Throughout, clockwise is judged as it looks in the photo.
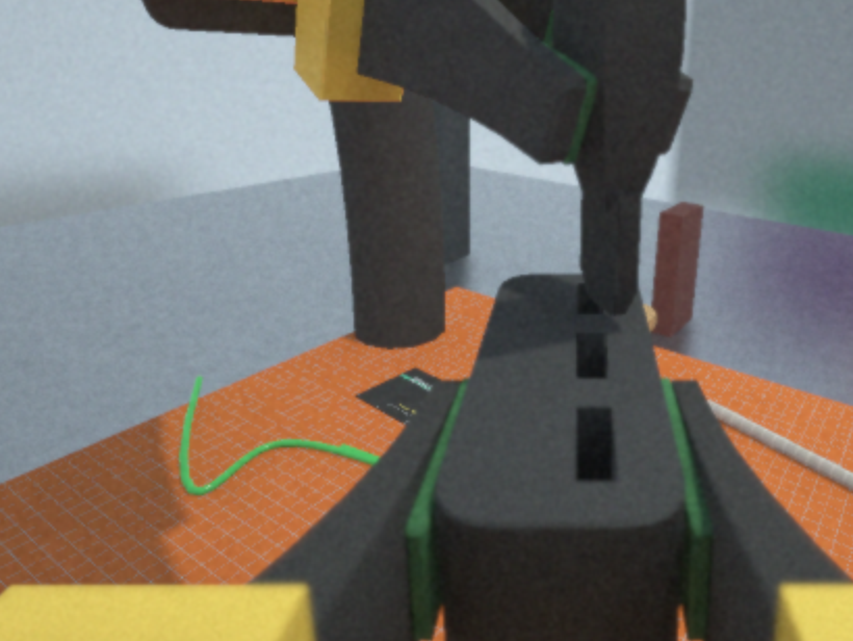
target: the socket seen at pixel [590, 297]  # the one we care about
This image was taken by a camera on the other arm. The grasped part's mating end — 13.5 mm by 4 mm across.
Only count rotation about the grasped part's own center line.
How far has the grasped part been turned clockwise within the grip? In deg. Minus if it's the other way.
15

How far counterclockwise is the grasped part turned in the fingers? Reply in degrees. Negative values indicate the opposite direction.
-15
